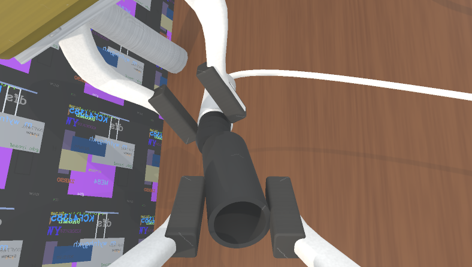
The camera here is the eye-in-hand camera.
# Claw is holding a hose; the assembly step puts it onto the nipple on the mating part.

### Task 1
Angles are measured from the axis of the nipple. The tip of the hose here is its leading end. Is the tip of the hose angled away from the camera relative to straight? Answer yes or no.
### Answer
yes

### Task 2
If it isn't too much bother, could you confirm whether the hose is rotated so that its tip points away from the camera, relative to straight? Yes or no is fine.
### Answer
Yes

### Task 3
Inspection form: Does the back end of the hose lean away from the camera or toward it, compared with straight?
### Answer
The back end leans 11.0° toward the camera.

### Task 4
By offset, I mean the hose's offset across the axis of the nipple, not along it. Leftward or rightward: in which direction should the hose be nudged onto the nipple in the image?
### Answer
Leftward

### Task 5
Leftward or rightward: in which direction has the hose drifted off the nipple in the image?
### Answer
Rightward

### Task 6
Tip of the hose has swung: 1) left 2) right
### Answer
1

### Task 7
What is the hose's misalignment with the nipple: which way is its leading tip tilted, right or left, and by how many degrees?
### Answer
Left, 7.8 degrees

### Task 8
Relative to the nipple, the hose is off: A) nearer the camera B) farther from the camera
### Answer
A

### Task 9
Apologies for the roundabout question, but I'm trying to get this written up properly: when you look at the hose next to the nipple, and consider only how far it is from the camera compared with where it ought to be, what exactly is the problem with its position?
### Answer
It's too close to the camera

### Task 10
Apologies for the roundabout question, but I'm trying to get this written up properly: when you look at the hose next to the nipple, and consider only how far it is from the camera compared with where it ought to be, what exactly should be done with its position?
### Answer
Move it farther from the camera
